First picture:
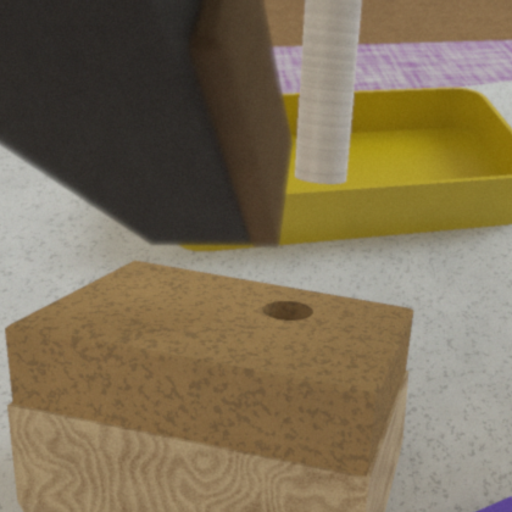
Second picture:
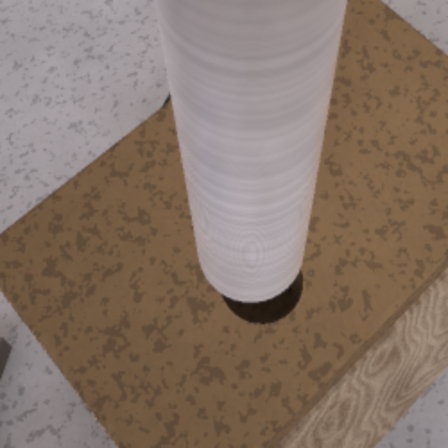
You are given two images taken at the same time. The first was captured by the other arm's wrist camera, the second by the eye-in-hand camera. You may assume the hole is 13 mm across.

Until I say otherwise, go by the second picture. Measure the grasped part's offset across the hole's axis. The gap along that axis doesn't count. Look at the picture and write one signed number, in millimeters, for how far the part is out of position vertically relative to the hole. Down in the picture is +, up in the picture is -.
+5.9 mm

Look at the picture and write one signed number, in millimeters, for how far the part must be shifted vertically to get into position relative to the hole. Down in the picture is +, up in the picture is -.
-5.9 mm

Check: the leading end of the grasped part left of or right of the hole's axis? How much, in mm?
left, 1.7 mm
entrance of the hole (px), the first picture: (287, 310)
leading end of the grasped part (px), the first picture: (320, 178)
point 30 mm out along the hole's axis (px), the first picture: (294, 197)
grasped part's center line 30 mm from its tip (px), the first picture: (330, 48)
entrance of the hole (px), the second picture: (261, 280)
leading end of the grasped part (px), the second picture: (250, 248)
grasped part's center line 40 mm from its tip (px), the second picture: (250, 88)
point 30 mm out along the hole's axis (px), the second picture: (264, 214)
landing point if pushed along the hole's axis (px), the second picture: (250, 320)
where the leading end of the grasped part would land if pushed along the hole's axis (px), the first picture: (311, 309)

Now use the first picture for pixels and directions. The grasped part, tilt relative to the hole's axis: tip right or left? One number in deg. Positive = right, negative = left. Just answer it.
0
